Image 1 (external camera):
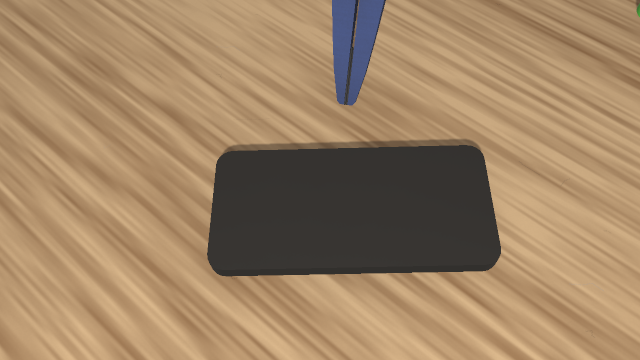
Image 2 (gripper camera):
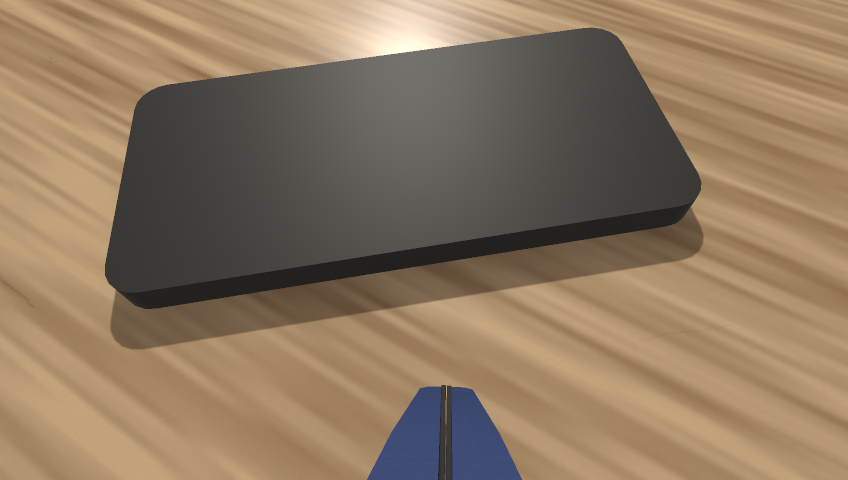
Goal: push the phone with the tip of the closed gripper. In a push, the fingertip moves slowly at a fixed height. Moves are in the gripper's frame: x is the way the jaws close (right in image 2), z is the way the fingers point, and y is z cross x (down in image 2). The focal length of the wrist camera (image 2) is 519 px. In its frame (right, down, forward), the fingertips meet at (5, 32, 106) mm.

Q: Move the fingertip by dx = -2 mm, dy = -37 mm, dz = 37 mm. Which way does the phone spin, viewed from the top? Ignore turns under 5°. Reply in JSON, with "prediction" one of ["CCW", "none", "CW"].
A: {"prediction": "CCW"}

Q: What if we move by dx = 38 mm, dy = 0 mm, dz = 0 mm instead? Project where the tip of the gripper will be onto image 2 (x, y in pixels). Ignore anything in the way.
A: (637, 399)
